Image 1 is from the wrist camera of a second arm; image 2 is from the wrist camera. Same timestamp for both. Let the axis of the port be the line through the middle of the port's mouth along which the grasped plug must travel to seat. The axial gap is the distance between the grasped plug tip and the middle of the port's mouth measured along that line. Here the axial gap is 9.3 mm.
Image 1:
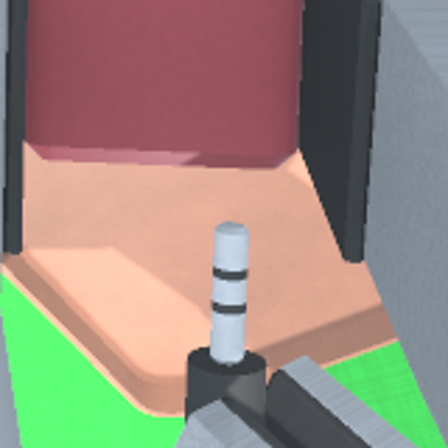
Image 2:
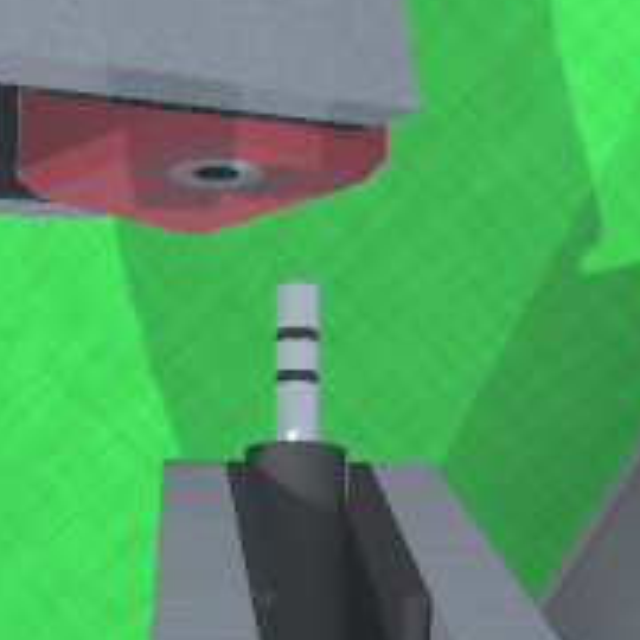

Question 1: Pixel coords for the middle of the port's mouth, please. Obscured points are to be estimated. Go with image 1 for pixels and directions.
(195, 145)
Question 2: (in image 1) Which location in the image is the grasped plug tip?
(231, 225)
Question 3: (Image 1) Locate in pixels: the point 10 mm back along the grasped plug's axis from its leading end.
(228, 321)
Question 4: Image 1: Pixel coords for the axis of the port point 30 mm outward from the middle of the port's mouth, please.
(184, 442)
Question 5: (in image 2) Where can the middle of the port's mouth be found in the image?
(216, 173)
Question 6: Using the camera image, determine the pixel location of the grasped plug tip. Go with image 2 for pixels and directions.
(297, 282)
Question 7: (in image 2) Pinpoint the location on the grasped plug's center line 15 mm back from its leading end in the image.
(295, 462)
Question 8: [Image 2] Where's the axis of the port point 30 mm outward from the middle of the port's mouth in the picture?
(215, 532)
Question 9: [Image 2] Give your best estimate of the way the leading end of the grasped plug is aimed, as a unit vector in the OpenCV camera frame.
[0.03, -0.98, 0.22]
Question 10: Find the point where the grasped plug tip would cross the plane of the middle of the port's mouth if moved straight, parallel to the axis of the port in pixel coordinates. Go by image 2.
(296, 173)
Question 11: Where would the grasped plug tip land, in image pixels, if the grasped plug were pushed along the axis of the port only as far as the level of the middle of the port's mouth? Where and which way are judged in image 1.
(235, 134)
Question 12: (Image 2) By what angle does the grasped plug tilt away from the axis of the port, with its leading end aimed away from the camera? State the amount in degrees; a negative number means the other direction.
1
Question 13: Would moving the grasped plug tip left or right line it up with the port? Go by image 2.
left
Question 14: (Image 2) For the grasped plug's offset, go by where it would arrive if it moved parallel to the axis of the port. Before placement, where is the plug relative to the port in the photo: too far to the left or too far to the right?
It's too far to the right.
